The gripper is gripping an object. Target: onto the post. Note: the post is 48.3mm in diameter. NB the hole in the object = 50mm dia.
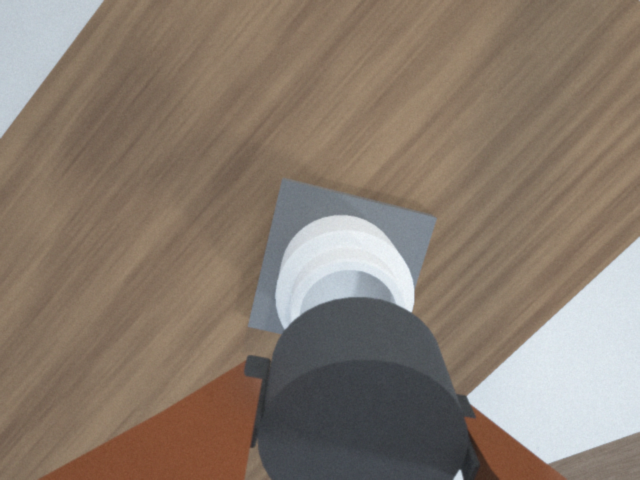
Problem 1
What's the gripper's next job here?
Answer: Swing the object's tail end 4° right and 9° closer to the camera, pivoting on its leading end. Shift the object 1.0 mm right. Then push it straight on.
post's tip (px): (348, 316)
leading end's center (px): (356, 371)
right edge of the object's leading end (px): (441, 359)
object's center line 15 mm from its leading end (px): (358, 404)
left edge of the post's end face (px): (292, 327)
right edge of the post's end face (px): (405, 306)
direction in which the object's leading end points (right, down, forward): [0.02, -0.38, 0.92]
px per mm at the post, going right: 2.5
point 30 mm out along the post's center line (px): (355, 351)
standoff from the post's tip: 42.1 mm
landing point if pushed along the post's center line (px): (346, 318)
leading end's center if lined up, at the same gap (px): (359, 369)
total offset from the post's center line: 1.1 mm
